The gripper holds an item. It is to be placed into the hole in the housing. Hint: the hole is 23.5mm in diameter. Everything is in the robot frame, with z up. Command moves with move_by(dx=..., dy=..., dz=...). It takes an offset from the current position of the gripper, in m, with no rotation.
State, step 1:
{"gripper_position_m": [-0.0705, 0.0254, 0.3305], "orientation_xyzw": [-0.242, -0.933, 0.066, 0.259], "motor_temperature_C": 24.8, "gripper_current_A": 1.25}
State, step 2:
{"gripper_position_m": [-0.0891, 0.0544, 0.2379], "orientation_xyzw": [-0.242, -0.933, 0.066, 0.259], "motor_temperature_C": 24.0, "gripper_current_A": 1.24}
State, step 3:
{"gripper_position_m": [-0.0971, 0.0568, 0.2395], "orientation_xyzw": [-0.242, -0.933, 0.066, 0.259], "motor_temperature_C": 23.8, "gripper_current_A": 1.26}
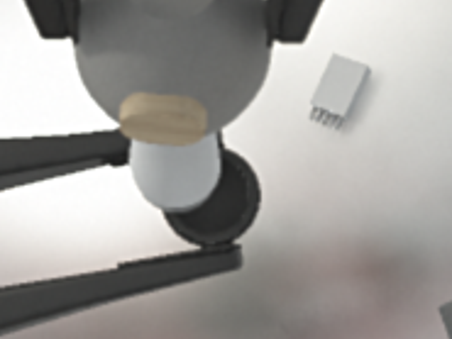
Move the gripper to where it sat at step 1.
move_by(dx=0.0266, dy=-0.0314, dz=0.0910)
